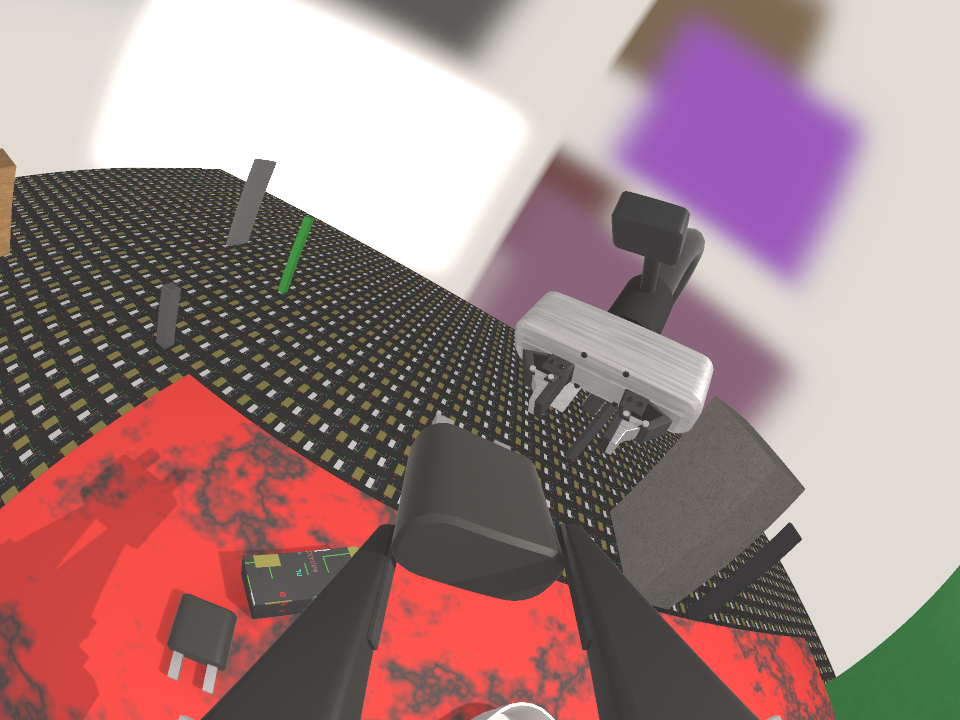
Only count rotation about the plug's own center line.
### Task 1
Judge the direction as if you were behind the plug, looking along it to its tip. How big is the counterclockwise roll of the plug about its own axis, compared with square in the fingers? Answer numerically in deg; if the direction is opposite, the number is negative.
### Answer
-29
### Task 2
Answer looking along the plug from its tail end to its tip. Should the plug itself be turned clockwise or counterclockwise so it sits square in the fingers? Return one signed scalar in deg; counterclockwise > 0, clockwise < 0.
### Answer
29
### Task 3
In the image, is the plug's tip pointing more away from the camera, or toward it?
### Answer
Away
